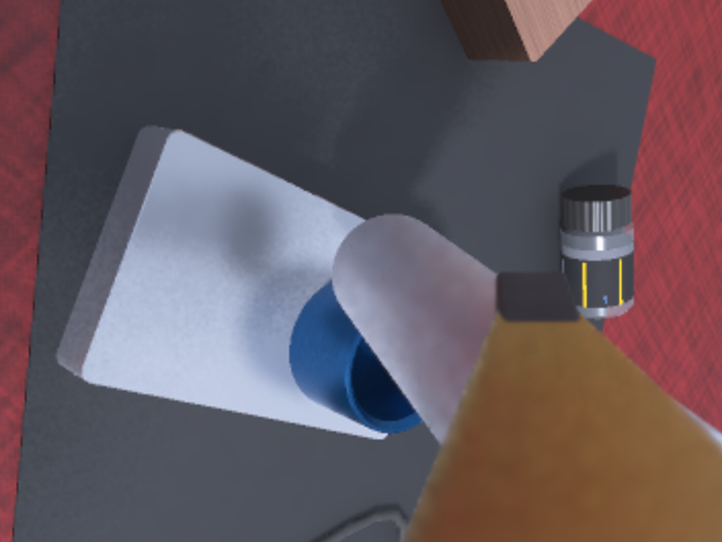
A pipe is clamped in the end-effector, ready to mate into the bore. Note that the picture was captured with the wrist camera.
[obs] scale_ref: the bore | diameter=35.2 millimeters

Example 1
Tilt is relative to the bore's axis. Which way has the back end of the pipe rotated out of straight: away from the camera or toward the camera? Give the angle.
Toward the camera, 21°
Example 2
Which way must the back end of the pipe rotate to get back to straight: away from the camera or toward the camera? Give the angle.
Away from the camera, 21°
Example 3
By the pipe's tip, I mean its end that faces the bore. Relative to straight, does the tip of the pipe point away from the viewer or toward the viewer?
away
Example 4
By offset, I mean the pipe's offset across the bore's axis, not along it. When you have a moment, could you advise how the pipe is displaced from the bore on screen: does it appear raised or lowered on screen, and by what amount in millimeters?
Raised, 22.6 mm
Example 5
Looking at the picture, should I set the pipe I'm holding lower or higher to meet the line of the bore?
lower
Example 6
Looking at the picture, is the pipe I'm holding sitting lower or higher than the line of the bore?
higher
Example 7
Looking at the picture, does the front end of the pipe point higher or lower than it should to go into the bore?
higher
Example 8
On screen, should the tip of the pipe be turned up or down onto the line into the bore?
down
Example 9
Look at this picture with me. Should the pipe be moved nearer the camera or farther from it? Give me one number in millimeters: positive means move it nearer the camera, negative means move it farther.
-21.9 mm
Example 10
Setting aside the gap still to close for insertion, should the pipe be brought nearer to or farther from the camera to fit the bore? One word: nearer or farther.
farther
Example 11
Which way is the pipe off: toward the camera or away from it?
Toward the camera, 21.9 mm.
